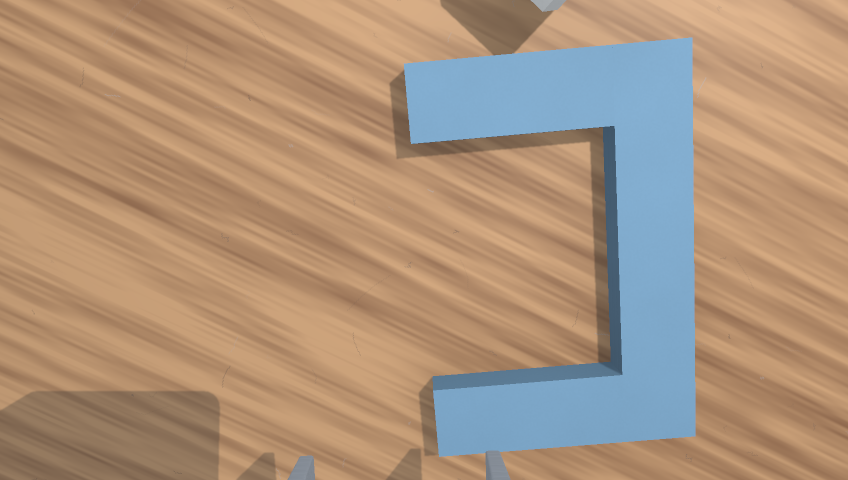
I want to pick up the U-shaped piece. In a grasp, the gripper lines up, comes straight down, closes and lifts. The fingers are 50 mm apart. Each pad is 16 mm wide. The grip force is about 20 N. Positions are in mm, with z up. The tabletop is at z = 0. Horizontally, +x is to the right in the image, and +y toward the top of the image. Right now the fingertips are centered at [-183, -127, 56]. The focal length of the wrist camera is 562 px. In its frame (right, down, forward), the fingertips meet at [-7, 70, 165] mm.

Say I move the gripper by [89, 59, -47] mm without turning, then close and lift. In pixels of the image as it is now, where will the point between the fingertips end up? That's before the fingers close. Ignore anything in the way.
[653, 249]

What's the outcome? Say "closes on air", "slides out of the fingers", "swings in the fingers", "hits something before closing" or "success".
success
